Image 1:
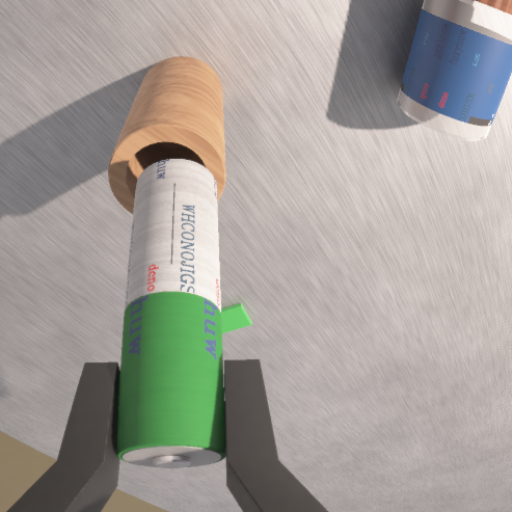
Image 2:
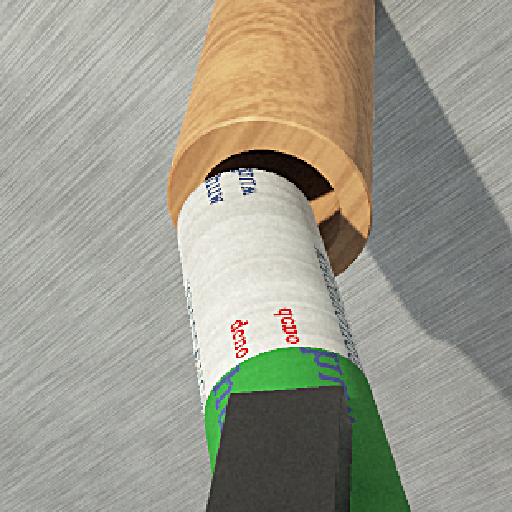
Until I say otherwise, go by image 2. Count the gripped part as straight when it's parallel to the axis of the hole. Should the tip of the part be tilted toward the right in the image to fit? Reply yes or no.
yes
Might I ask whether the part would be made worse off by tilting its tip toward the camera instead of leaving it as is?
No
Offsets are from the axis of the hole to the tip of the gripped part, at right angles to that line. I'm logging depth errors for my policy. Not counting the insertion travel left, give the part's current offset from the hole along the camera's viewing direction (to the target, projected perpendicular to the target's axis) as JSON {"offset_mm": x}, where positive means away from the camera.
{"offset_mm": -3}
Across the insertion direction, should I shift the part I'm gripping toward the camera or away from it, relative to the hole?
I should shift it away from the camera.
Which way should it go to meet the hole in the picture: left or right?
Right
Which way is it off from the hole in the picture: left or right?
Left
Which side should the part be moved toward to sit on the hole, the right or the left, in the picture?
right
